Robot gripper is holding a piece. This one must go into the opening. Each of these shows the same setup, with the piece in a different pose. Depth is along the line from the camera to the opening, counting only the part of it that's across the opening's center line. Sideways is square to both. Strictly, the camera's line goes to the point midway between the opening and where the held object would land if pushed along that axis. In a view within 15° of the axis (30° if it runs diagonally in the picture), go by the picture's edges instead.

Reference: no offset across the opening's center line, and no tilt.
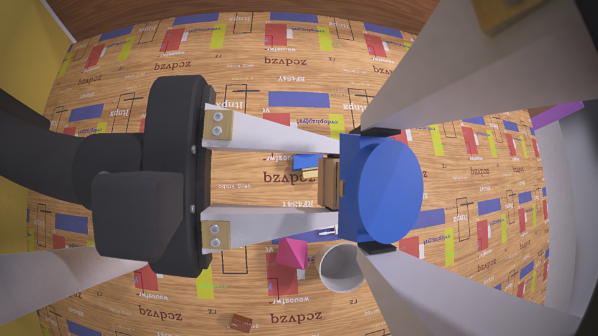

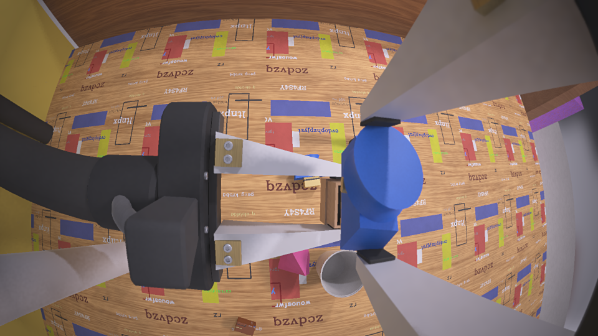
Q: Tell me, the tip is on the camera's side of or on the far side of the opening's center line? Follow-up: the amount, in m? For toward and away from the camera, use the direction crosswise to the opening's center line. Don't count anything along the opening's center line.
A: Camera's side, 0.0038 m
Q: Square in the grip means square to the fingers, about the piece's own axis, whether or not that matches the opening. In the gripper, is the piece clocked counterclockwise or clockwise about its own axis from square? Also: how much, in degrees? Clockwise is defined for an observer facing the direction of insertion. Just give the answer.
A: Clockwise, 9 degrees
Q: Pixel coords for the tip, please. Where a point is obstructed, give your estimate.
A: (350, 210)
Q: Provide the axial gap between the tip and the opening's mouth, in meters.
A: 0.0165 m

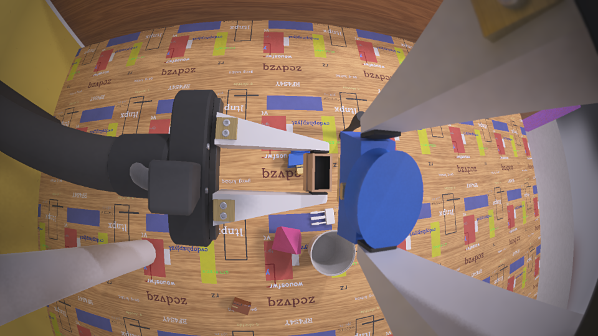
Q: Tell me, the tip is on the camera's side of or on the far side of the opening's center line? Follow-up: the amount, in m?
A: Far side, 0.0022 m
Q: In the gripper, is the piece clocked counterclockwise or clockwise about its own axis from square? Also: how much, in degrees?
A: Counterclockwise, 2 degrees
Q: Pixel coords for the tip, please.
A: (346, 178)
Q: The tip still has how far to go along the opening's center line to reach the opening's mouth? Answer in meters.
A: Can't tell exactly from this far: roughly 0.0430 to 0.0620 m. A closer look would help.

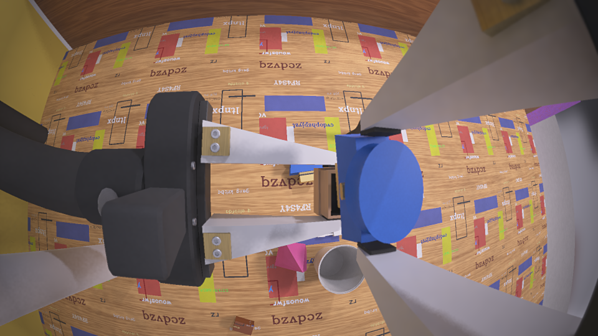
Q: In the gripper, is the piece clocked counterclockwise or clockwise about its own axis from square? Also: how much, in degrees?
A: Counterclockwise, 6 degrees
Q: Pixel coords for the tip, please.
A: (345, 184)
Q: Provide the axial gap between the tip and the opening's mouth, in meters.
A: 0.0062 m

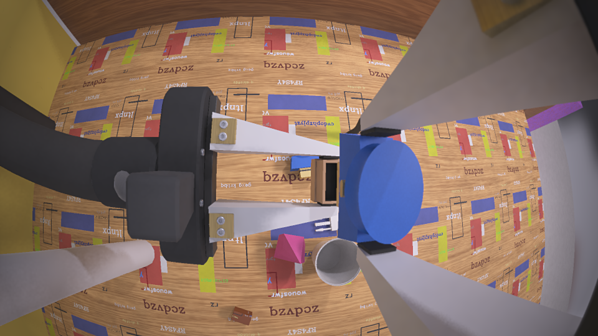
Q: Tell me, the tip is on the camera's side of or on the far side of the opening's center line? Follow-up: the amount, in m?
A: 0.0000 m
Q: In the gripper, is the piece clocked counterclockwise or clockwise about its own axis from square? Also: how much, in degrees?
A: 0 degrees
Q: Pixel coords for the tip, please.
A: (345, 184)
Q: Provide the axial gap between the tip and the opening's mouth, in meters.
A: 0.0224 m

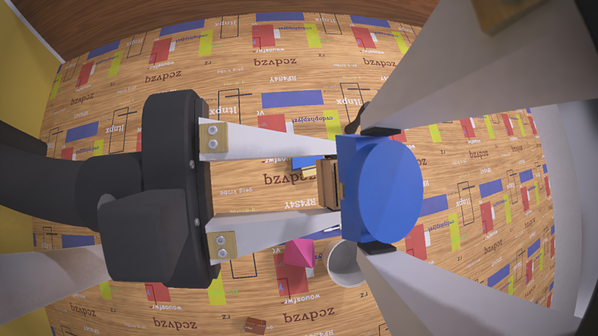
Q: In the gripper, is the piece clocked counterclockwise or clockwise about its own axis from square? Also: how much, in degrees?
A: Counterclockwise, 5 degrees
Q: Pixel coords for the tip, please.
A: (345, 184)
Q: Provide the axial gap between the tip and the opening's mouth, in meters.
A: 0.0021 m

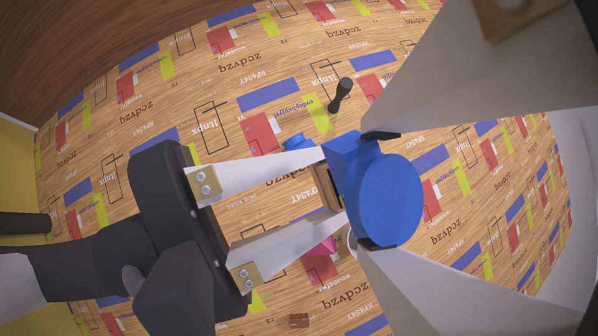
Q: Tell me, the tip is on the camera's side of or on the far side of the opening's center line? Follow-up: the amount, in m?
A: Camera's side, 0.0019 m
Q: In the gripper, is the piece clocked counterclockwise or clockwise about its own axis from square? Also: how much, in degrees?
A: Counterclockwise, 25 degrees
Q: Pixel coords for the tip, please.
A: (343, 179)
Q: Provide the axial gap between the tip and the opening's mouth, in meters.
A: 0.0033 m

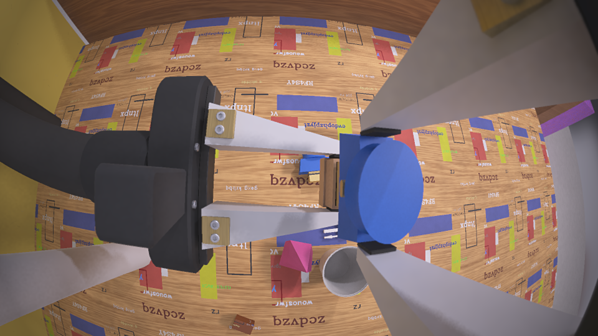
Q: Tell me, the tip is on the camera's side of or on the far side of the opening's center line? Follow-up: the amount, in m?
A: Camera's side, 0.0001 m
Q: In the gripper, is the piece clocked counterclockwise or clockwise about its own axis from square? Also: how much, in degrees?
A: 0 degrees
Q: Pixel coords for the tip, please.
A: (345, 184)
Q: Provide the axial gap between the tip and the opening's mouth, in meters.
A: 0.0007 m
